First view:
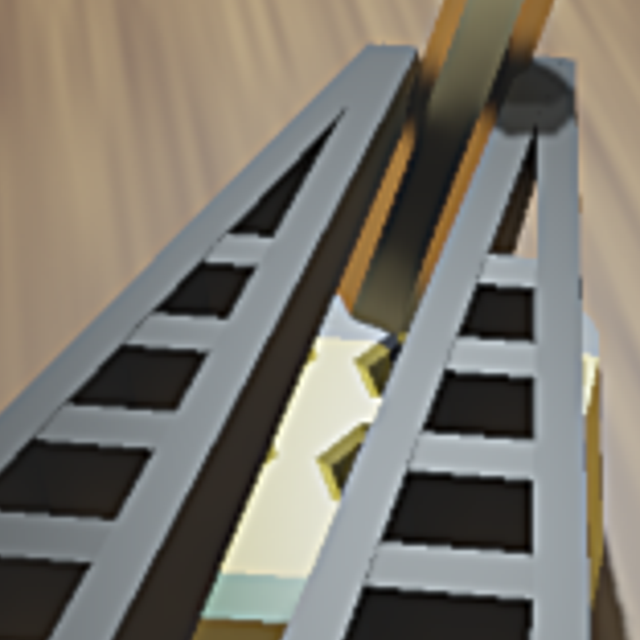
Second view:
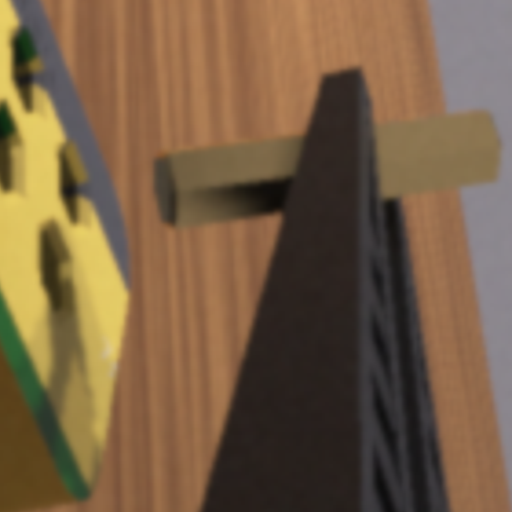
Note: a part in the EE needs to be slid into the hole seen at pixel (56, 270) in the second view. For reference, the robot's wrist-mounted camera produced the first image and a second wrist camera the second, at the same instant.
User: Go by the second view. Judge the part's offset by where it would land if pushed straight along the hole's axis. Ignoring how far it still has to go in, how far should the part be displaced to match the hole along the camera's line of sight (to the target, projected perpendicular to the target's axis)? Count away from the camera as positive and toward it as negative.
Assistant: -6 mm
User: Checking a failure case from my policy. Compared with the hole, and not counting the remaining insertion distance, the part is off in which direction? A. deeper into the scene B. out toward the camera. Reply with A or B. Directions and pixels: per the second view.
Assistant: A
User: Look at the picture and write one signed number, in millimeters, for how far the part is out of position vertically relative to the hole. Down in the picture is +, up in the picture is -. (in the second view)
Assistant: -5 mm
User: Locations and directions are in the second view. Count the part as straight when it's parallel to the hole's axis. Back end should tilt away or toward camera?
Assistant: toward
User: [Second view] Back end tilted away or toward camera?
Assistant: away
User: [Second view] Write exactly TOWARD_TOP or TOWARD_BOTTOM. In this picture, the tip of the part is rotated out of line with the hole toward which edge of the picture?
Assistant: TOWARD_TOP
